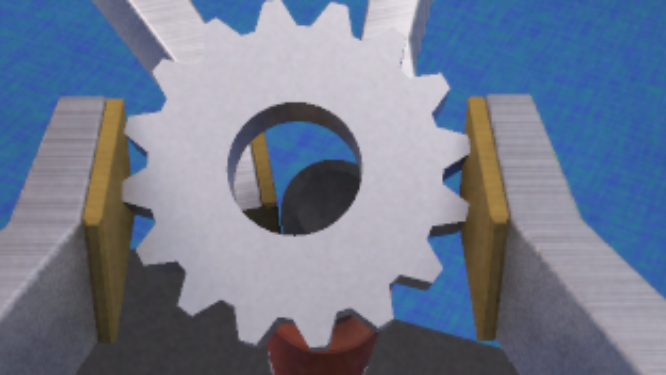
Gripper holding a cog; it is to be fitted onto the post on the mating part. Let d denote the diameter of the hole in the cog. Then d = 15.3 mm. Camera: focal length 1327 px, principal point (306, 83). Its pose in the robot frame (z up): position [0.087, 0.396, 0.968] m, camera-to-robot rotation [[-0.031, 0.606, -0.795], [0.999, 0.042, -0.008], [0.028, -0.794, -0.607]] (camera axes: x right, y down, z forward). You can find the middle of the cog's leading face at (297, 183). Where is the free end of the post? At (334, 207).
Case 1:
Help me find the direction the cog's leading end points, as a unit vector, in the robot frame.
[-0.63, 0.03, -0.78]
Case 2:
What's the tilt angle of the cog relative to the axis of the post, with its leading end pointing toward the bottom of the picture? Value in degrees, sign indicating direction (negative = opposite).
-5
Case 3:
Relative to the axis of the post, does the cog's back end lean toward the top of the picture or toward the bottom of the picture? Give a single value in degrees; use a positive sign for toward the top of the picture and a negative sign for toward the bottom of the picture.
-5
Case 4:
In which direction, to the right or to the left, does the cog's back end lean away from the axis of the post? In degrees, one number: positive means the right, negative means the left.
-2
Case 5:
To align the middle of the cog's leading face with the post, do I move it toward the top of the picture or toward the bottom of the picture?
Down
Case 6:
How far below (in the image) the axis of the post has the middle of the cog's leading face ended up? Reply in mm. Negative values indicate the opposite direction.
-1.7
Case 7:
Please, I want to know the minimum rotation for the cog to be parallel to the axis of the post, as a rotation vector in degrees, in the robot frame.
[-1, -5, 1]
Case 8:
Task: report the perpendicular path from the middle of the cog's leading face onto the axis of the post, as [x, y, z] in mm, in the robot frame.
[1.3, 4.7, -0.8]
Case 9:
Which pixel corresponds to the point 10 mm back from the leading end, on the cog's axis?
(294, 168)
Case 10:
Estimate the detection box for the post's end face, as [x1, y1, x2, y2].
[296, 170, 372, 244]
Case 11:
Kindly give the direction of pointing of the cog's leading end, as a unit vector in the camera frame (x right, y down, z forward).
[0.03, 0.24, 0.97]
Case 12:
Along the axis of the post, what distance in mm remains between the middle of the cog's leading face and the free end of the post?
Can't tell exactly from nearly end-on: about 2 to 19 mm. A side view would help.
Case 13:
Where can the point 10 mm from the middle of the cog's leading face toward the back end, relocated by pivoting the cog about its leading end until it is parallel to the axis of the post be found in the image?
(297, 161)
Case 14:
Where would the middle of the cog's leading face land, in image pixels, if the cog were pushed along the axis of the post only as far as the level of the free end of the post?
(297, 193)
